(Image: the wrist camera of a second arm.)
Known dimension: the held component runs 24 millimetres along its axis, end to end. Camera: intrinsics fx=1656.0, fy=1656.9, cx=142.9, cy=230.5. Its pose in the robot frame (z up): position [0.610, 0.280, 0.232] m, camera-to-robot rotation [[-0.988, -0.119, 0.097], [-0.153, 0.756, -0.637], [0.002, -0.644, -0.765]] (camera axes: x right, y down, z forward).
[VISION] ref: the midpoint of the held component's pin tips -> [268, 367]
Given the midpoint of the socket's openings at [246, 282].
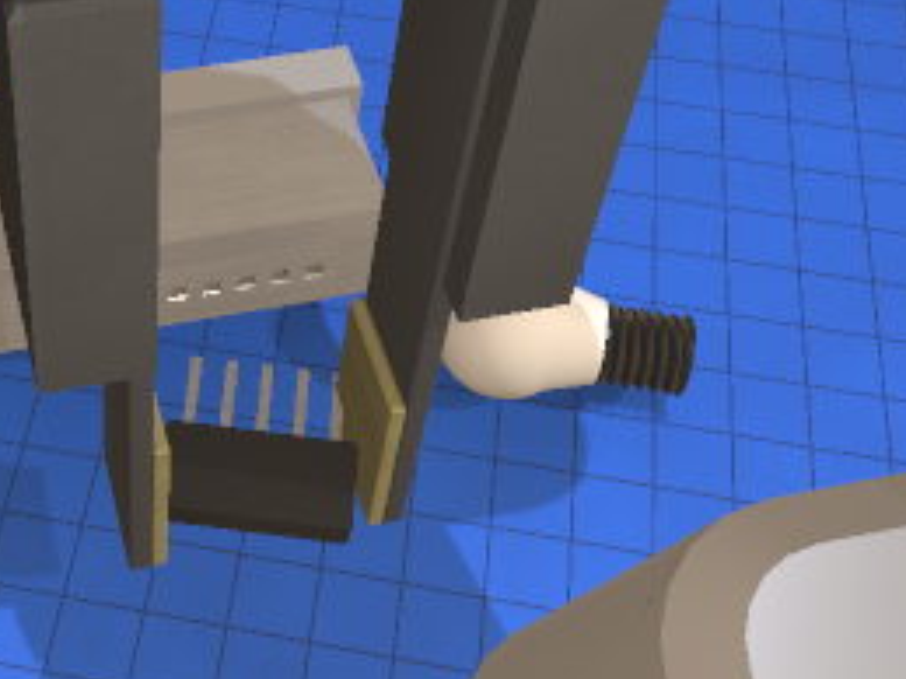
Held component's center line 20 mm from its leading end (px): [254, 499]
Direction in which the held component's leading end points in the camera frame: [0.13, -0.85, 0.51]
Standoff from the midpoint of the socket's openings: 14 mm
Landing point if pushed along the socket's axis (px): [243, 290]
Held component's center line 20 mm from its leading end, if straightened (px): [305, 487]
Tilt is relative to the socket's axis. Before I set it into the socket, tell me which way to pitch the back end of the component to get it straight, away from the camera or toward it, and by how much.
Toward the camera by 4.6°
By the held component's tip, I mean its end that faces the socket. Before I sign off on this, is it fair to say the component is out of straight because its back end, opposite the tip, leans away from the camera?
Yes
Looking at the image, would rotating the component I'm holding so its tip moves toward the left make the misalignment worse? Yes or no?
No
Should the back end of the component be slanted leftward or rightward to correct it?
It should be slanted rightward.
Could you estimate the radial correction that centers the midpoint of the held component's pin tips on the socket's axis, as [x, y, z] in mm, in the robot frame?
[-0.3, -0.1, 1.7]
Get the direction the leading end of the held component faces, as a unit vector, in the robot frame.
[0.02, -0.99, 0.15]
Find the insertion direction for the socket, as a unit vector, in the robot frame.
[0.35, -0.94, 0.00]
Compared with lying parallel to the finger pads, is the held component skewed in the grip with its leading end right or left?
Right
